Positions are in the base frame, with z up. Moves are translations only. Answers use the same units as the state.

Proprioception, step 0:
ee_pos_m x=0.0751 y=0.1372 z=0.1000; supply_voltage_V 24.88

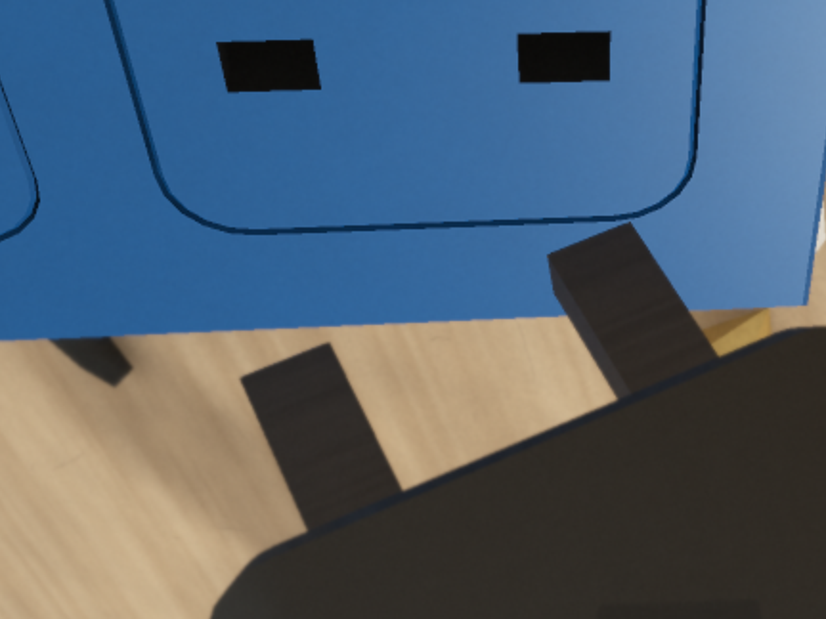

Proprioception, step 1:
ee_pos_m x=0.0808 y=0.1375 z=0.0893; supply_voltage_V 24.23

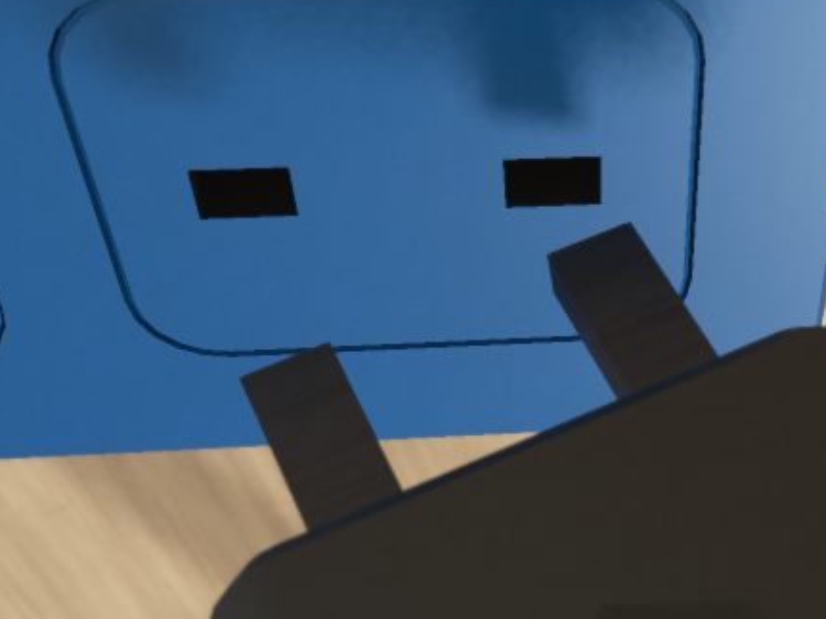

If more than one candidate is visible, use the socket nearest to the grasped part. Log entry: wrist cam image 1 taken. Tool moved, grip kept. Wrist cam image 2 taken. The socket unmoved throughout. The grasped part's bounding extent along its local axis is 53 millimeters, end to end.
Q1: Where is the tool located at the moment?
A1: x=0.0808 y=0.1375 z=0.0893

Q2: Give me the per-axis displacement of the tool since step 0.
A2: x=0.0057 y=0.0003 z=-0.0107
